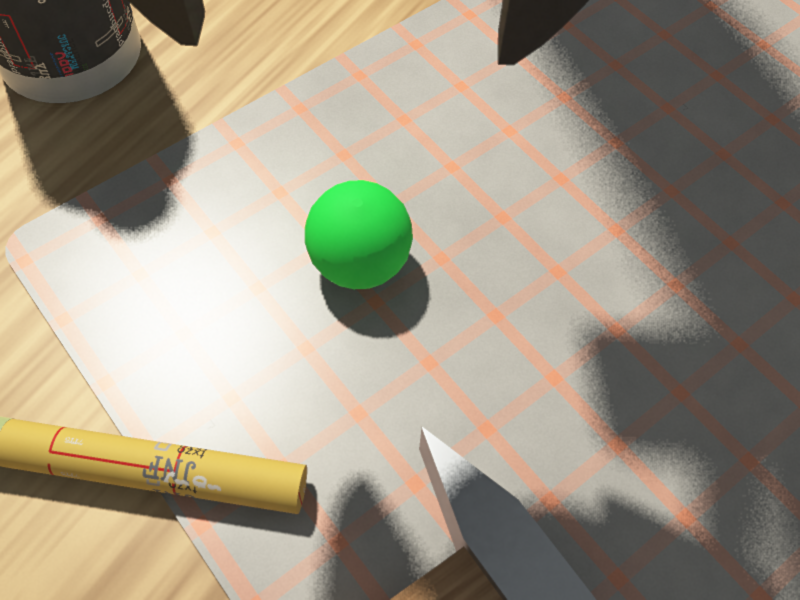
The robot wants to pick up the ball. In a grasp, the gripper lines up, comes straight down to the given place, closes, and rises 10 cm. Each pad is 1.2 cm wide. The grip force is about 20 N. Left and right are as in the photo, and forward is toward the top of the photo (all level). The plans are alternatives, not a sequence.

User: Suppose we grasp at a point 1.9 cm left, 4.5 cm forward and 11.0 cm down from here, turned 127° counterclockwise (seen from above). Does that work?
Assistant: No

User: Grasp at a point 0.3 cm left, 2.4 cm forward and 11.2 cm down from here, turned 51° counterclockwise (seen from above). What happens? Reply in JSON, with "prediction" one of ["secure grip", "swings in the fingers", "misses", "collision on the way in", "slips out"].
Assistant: {"prediction": "secure grip"}

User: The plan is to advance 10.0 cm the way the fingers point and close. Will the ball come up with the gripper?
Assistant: No

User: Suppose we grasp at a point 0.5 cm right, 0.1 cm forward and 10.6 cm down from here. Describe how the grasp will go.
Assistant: It slips out as the fingers close.

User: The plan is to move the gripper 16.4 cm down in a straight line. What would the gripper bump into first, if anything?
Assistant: The table

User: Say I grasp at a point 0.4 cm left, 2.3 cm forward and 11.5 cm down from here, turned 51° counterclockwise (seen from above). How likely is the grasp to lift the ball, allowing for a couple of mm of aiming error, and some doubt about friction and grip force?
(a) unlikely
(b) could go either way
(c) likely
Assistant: c

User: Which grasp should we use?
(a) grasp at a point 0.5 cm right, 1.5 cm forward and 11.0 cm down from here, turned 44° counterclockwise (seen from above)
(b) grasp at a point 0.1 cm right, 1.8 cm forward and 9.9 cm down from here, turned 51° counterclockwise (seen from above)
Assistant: (a)

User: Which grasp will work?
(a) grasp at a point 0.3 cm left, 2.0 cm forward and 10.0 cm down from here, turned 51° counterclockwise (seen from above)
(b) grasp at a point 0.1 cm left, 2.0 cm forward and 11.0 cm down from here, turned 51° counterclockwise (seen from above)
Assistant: (b)
